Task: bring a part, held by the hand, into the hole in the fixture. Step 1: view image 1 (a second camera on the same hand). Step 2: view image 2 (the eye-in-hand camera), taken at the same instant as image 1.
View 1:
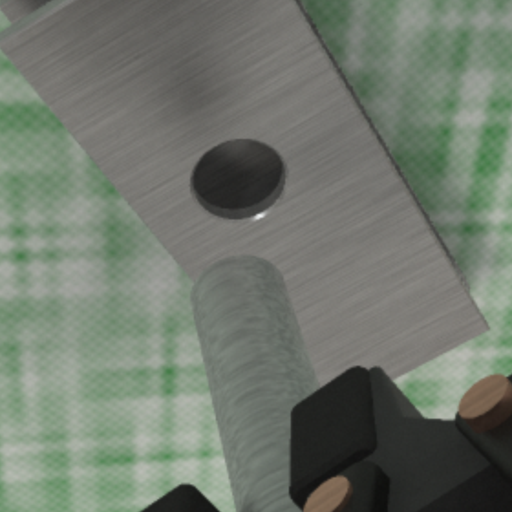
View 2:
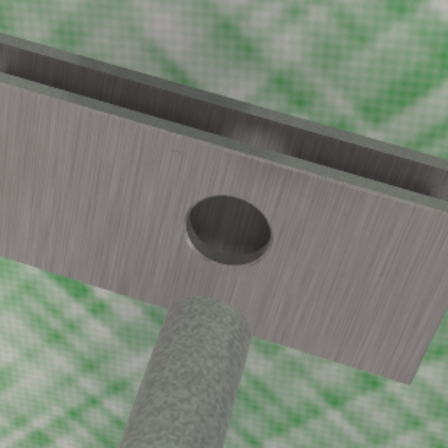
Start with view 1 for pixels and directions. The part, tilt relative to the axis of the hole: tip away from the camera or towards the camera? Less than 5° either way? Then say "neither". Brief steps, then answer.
If it were straight, the part would be seen about 39° from end-on
It's seen about 38° from end-on
Its rear end leans 39 - 38 = 1° towards the camera, so its tip points away from the camera
So: neither
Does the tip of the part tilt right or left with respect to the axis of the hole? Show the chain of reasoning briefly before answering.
Tip at (238, 294)
30 mm back along its center line: (283, 458)
If it were straight, that would be at (275, 465)
The difference has a component of 9.3 px right
At about 9.24 px/mm, that's 9.3 / 9.24 = 1.0 mm
Its rear end leans asin(1.0 / 30) = 2° that way, so its tip points left
So: Left
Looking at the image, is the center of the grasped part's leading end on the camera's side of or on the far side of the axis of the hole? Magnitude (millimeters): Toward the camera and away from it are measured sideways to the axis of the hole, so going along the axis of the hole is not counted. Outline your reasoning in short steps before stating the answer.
View 1: tip at (238, 294), hole at (239, 182)
View 2: tip at (207, 329), hole at (227, 233)
Let g be the gap along the axis, d the offset away from view 1's camera, and s the offset to the right in view 1
s ≈ -3.8 mm
In view 1 it looks 14.0 mm out along the axis: 0.56 g + 0.83 d + 0.02 s = 14.0
In view 2 it looks 13.7 mm out along the axis: 0.62 g - 0.23 d + 0.75 s = 13.7
Solving: g = 26.4 mm, d = -0.8 mm
So: 0.8 mm to the camera's side
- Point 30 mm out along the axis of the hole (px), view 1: (272, 309)
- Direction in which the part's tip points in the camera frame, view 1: [-0.22, -0.57, 0.79]
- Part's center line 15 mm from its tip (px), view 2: (182, 410)
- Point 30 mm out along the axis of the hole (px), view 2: (184, 359)
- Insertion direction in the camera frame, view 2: [0.28, -0.56, 0.78]
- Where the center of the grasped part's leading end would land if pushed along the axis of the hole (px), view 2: (243, 220)
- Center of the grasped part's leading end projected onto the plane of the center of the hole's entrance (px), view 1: (214, 184)
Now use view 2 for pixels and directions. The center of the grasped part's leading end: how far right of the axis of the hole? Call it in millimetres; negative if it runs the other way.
+1.8
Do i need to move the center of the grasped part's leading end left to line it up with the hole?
Yes
